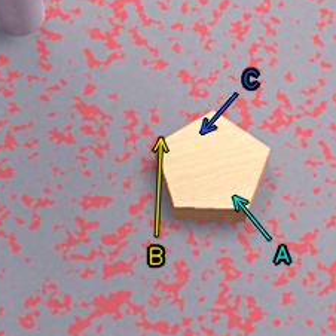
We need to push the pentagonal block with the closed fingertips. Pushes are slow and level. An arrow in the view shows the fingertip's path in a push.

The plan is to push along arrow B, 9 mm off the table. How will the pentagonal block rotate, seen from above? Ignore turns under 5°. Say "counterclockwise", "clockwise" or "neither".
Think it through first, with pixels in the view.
The push goes from (156, 235) to (161, 138).
In the view, it goes mostly up.
The center of mass is at (211, 170).
The push's line passes left of the center of mass.
Pushing up, left of the center of mass, turns it clockwise.
Answer: clockwise
